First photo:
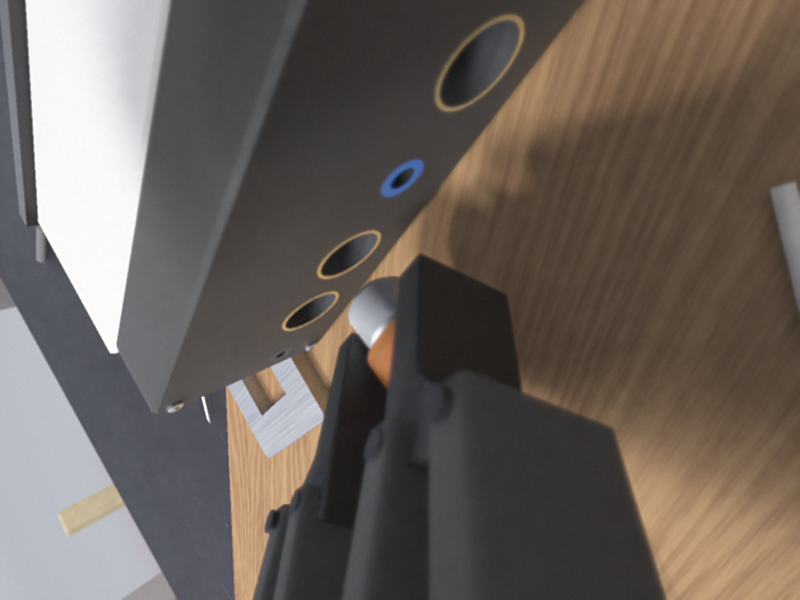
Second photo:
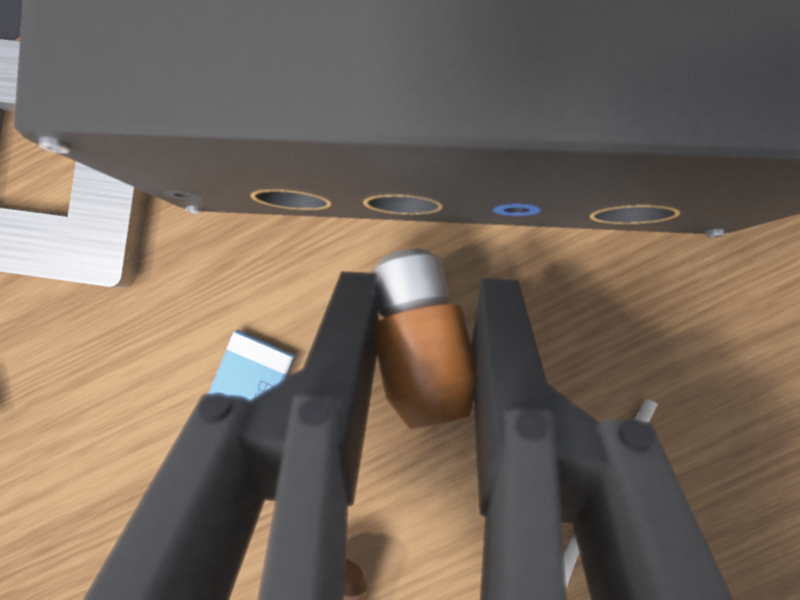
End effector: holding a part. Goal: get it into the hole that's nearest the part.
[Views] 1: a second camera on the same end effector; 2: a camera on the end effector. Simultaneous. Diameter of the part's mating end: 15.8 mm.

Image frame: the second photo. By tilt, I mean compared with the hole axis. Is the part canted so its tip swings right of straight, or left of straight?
Left
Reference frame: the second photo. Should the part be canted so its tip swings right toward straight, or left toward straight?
Right
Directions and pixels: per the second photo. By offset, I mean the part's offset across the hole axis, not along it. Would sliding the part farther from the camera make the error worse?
No
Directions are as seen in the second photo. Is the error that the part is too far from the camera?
No
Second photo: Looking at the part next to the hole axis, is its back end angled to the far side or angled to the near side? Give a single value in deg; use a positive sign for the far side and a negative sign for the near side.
-11
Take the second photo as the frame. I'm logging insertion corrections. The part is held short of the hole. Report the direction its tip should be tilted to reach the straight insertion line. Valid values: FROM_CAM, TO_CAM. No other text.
TO_CAM
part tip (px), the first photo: (372, 295)
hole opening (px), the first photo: (349, 255)
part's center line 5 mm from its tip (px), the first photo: (384, 310)
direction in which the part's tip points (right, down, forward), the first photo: [-0.57, -0.67, 0.48]
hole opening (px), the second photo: (402, 205)
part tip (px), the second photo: (403, 257)
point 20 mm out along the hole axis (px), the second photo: (398, 291)
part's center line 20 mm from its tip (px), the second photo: (422, 344)
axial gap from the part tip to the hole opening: 0.0123 m
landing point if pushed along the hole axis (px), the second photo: (406, 202)
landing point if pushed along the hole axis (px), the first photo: (343, 254)
